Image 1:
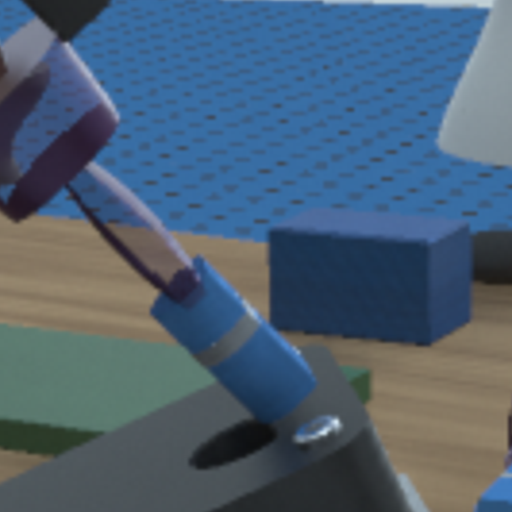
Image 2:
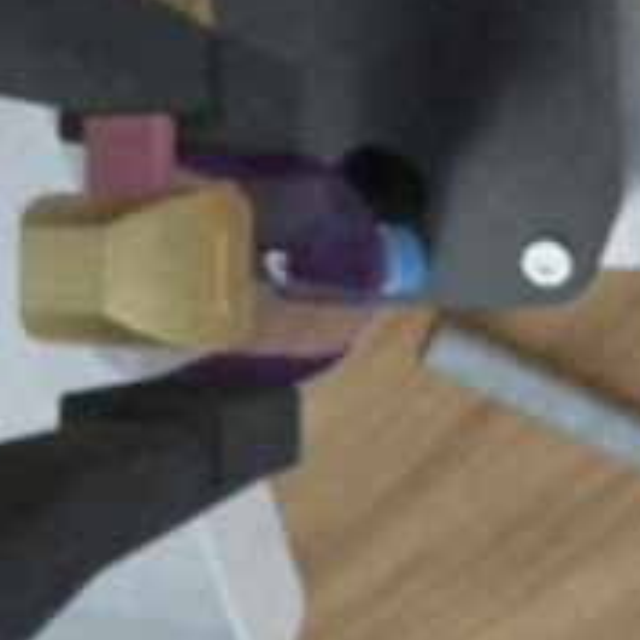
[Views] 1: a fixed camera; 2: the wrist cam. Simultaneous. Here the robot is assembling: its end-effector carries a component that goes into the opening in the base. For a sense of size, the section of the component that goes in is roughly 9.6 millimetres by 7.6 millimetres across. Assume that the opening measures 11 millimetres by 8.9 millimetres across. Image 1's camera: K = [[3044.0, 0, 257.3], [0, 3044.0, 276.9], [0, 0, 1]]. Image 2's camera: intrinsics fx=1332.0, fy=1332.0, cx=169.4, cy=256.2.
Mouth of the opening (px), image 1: (240, 440)
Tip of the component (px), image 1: (294, 391)
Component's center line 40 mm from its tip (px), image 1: (23, 121)
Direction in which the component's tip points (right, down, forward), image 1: [0.68, 0.68, 0.26]
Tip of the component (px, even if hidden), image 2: (381, 264)
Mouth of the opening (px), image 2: (377, 194)
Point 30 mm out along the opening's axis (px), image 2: (285, 293)
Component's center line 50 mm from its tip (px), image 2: (183, 268)
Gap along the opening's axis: 2 mm
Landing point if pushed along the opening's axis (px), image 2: (386, 257)
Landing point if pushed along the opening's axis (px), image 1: (302, 410)

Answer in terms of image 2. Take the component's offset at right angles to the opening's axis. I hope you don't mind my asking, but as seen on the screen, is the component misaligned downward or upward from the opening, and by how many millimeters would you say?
Downward, 7 mm

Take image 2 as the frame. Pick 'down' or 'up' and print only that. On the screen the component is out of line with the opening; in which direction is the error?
down

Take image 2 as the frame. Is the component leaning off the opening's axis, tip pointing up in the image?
No

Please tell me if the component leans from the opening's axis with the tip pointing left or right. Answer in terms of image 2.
Right

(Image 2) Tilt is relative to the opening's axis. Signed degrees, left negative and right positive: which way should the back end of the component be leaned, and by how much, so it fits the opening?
+3°

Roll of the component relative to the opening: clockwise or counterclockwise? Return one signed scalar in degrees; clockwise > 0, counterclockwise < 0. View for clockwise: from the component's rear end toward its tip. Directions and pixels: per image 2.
0

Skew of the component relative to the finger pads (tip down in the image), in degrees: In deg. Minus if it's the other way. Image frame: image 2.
0

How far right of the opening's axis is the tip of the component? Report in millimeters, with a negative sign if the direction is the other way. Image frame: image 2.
+1
